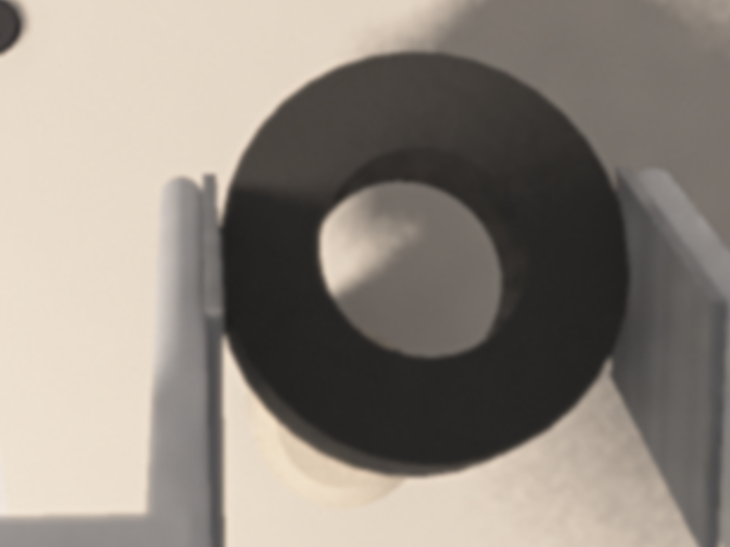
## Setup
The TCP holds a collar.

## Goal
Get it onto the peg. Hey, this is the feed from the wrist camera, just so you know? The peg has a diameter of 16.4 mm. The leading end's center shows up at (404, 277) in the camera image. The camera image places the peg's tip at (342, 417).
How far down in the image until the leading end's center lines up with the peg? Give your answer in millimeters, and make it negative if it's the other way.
12.6
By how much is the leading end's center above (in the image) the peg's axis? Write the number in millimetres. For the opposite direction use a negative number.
12.6
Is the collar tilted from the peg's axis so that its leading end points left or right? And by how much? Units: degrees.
left, 0.7°
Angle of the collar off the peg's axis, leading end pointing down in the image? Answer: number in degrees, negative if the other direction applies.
9.8
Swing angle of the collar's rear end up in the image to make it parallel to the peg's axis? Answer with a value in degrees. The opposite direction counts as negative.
-9.8
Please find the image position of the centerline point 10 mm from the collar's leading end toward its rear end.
(419, 256)
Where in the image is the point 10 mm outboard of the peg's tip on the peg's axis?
(352, 426)
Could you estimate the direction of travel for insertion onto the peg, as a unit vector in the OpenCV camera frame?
[-0.01, 0.22, 0.98]
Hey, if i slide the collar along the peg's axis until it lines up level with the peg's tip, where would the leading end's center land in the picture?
(391, 277)
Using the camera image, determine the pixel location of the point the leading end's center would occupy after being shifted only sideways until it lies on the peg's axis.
(353, 427)
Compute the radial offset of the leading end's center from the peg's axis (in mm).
13.4 mm
